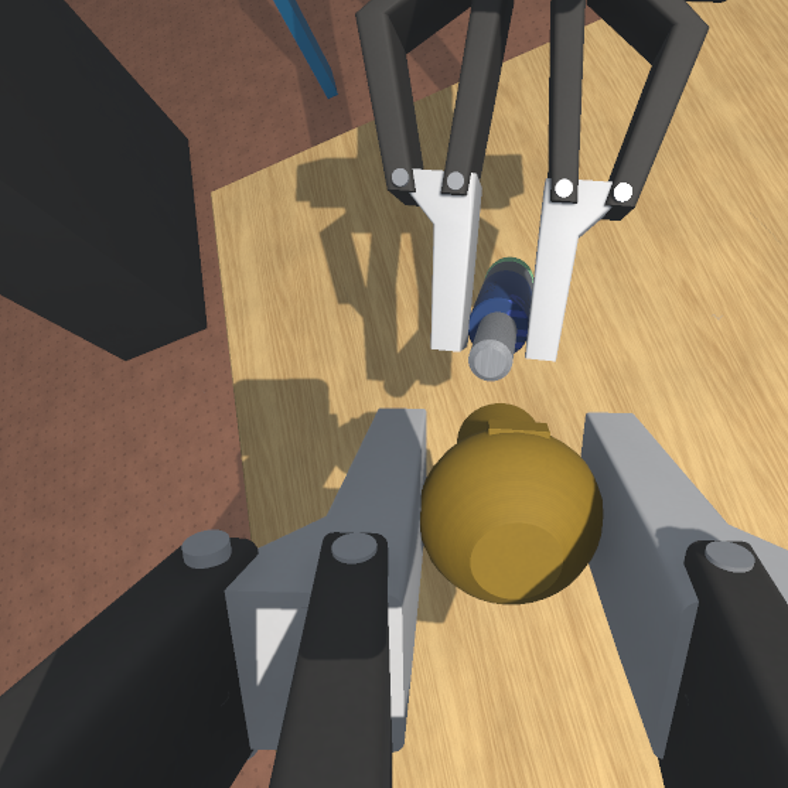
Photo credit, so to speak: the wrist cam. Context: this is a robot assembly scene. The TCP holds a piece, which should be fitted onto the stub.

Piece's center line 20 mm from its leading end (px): [506, 492]
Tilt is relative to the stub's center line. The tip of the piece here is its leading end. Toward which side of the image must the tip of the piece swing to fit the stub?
Right
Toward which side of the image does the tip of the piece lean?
Left
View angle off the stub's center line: 21°
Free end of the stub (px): [489, 363]
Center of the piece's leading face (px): [498, 441]
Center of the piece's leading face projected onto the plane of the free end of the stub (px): [510, 364]
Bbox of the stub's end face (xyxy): [474, 348, 505, 377]
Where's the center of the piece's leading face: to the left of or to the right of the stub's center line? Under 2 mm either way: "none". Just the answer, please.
Right
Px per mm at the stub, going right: 3.8
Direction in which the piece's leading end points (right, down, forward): [0.01, -0.39, 0.92]
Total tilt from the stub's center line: 8°
